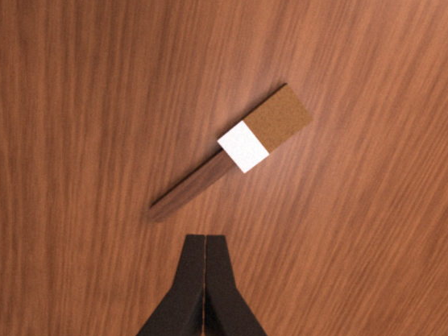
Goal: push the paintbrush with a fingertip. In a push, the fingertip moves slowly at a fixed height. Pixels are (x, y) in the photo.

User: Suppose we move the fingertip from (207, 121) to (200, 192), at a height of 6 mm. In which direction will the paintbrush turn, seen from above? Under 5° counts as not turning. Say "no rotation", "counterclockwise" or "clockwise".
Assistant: counterclockwise
